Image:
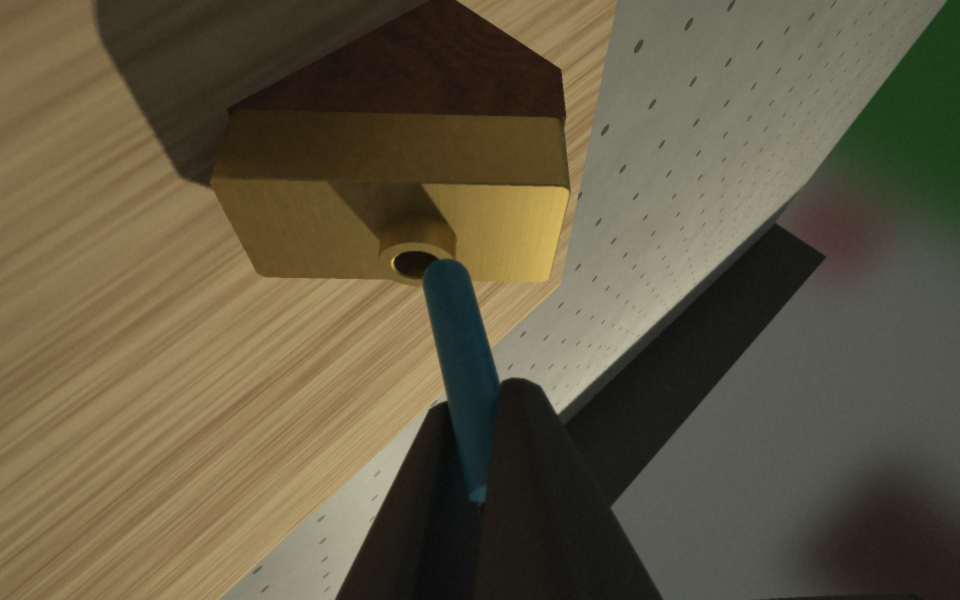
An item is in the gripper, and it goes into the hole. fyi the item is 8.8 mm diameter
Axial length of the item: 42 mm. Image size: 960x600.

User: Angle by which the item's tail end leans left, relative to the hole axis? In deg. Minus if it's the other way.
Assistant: -13
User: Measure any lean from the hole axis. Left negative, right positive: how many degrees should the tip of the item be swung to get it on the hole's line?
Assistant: 13°
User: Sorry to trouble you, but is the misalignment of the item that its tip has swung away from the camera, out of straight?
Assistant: Yes
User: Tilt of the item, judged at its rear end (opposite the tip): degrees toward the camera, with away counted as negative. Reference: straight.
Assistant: 5°
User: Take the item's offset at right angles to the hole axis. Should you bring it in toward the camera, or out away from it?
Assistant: Out away from it
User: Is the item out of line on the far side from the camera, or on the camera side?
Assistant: On the camera side, 12.1 mm.
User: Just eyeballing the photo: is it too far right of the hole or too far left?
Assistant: It's too far right.
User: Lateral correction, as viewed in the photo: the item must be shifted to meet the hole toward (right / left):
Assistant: Left
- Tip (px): (442, 264)
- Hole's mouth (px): (417, 265)
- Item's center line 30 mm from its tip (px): (479, 412)
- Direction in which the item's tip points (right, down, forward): [-0.23, -0.80, 0.55]
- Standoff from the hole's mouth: 7.5 mm
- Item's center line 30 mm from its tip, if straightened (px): (435, 421)
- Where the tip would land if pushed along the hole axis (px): (443, 231)
